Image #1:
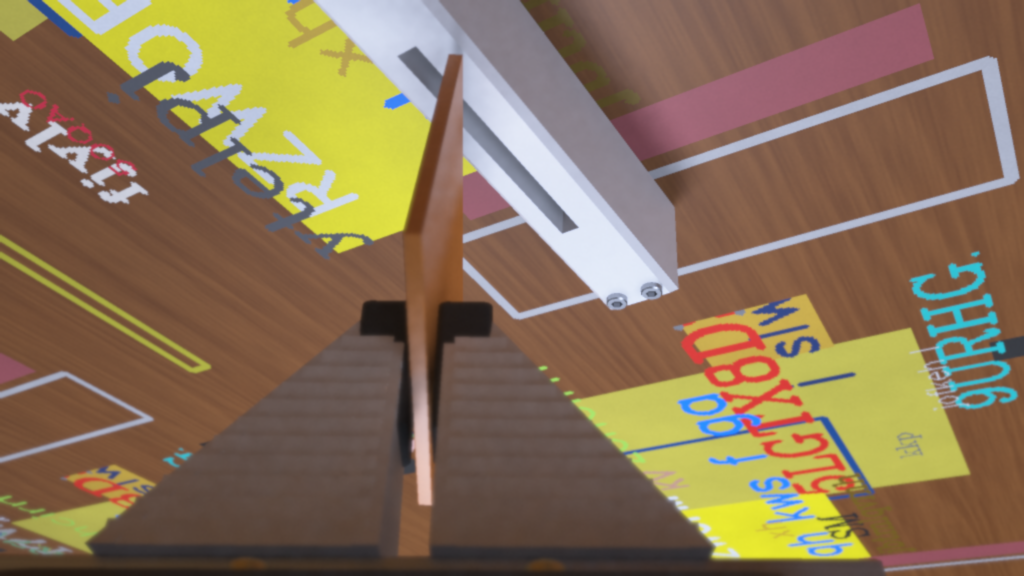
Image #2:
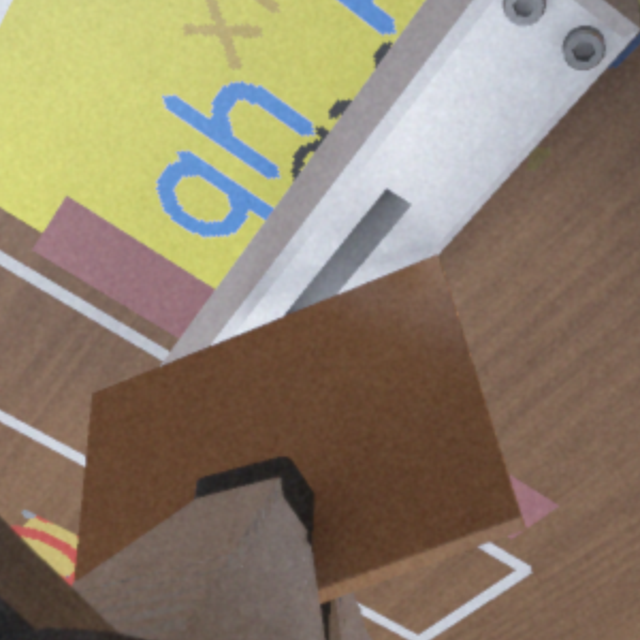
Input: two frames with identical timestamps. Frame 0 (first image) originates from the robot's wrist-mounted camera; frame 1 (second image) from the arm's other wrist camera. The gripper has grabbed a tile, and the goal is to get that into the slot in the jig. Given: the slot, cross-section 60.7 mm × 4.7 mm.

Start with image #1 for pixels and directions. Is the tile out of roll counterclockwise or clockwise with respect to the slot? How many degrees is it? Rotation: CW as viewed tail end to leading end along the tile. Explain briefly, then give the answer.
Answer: Across its leading end, its midline runs from (450, 188) to (463, 189)
Matched to the slot, that would run from (451, 191) to (461, 185)
So it's rolled about 35° clockwise
Answer: clockwise, 35°
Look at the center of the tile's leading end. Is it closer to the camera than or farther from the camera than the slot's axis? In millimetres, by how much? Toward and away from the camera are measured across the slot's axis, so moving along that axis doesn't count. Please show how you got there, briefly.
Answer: Image #1: leading end at (456, 188), slot at (497, 150)
Image #2: leading end at (263, 330), slot at (297, 320)
Let g be the gap along the axis, d the offset away from image #1's camera, and s the offset to the right in image #1
s ≈ -7.3 mm
In image #1 it looks 8.7 mm out along the axis: 0.71 g + 0.7 d + 0.02 s = 8.7
In image #2 it looks -4.5 mm across the axis (right is positive): -0.87 d + 0.5 s = -4.5
Solving: g = 11.5 mm, d = 1.0 mm
Answer: farther, 1.0 mm
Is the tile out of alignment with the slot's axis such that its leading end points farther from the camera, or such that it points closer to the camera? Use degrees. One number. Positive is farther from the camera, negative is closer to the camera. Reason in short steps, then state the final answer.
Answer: Leading end at (456, 188)
50 mm back along its center line: (425, 357)
If it were straight, that would be at (424, 404)
The difference has a component of 37.6 px closer to the camera
At about 2.92 px/mm, that's 37.6 / 2.92 = 12.9 mm
Its tail end leans asin(12.9 / 50) = 15° that way, so its leading end points farther from the camera
Answer: 15
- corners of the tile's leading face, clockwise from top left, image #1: (448, 53), (462, 54), (463, 298), (451, 297)
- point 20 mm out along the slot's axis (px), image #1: (488, 222)
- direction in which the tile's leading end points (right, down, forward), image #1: [0.05, -0.63, 0.77]
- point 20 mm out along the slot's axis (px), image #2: (275, 402)
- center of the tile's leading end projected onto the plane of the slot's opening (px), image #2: (277, 286)
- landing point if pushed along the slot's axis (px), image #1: (462, 149)
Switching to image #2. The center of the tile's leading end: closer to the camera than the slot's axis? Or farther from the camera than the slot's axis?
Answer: closer
